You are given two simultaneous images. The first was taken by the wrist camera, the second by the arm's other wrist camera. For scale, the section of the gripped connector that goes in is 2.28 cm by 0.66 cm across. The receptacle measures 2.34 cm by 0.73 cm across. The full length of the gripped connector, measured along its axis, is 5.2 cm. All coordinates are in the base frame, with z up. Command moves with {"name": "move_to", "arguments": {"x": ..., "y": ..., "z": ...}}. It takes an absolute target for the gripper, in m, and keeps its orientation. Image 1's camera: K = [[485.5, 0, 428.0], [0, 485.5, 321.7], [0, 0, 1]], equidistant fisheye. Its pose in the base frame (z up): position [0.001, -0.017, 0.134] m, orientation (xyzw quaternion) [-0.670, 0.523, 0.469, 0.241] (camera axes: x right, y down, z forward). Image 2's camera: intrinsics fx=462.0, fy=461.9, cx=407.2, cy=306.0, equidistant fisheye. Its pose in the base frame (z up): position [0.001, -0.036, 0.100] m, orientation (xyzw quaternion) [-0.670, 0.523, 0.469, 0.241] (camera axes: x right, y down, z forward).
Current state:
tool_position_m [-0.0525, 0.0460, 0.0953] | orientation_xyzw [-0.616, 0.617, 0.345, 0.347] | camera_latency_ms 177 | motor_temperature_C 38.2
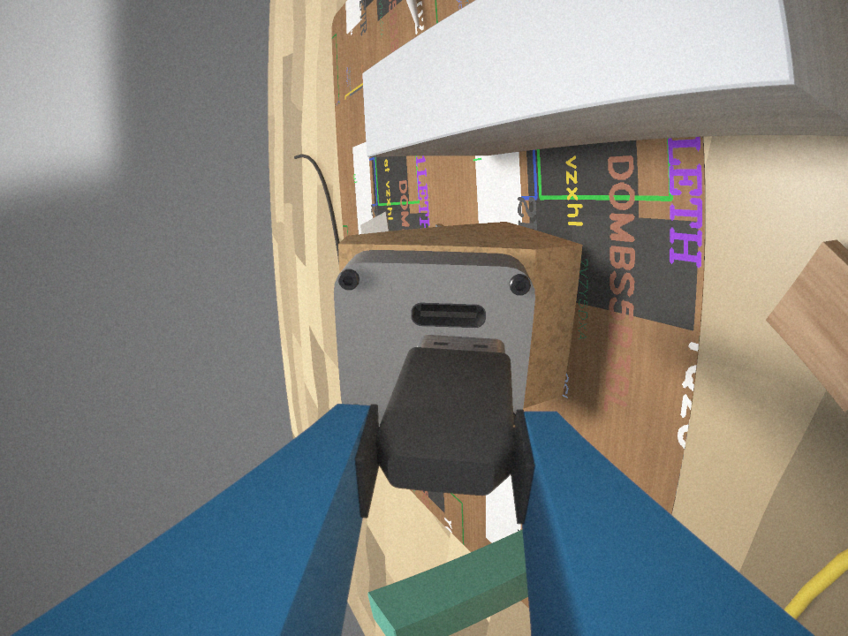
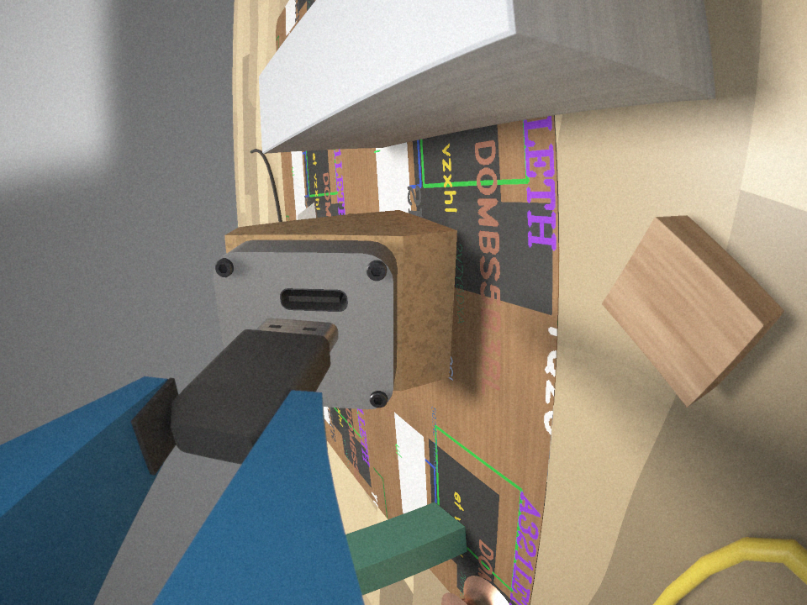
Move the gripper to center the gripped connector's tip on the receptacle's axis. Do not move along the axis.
{"name": "move_to", "arguments": {"x": -0.0555, "y": 0.0480, "z": 0.0986}}
